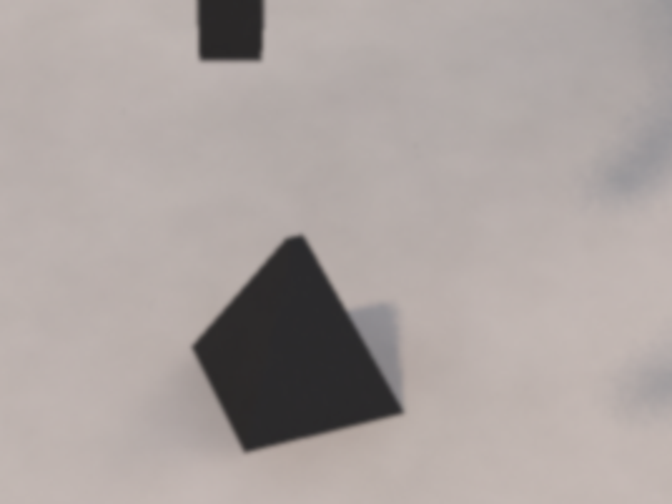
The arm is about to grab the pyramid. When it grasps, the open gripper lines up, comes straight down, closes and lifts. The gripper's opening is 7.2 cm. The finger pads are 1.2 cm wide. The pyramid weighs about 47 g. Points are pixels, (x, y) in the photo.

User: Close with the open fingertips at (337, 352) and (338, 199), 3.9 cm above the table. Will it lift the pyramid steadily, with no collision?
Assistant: No.
